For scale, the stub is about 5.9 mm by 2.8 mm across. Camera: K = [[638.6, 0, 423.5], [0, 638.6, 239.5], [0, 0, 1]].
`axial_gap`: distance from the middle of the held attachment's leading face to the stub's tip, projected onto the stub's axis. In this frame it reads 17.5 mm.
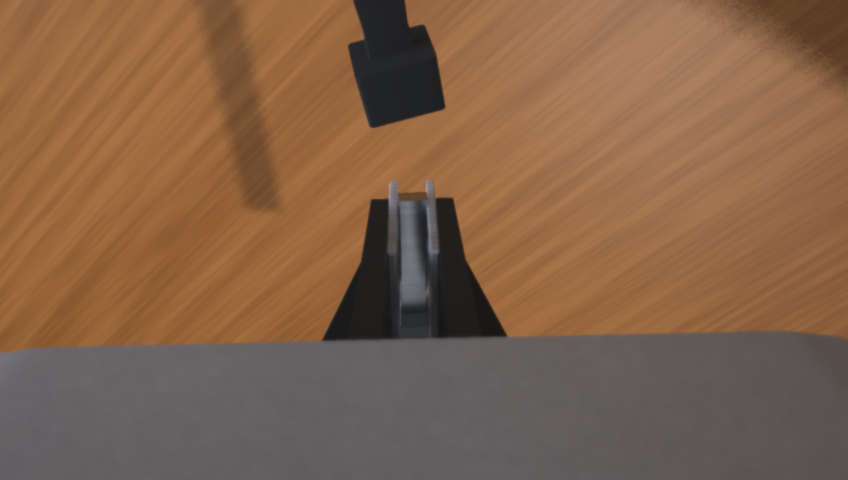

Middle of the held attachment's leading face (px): (403,102)
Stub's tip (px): (412,196)
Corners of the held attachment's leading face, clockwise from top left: (362,94), (433,76), (446,110), (370,130)
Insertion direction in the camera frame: [-0.01, 0.76, 0.65]
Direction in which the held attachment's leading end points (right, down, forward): [0.17, 0.65, 0.74]
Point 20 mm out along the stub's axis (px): (412,106)
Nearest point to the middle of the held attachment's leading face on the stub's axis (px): (412,118)
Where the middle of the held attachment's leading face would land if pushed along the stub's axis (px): (404,178)
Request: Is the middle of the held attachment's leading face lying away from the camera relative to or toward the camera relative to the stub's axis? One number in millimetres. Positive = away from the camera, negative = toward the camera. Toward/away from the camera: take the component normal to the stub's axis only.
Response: +6.3
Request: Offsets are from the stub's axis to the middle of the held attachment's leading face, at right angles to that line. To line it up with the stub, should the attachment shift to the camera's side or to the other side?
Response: the camera's side
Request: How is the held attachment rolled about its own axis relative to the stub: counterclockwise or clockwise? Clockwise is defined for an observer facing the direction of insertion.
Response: Counterclockwise
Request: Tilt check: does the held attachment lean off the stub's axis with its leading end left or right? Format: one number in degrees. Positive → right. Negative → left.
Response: +10.1
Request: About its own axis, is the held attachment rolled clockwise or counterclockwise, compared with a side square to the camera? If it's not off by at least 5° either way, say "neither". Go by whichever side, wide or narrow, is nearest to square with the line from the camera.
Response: neither
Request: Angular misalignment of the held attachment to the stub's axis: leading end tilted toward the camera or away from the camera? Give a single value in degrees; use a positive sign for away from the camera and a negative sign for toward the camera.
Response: +8.4
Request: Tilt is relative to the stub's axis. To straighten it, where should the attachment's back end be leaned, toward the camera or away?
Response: It should be leaned away from the camera.
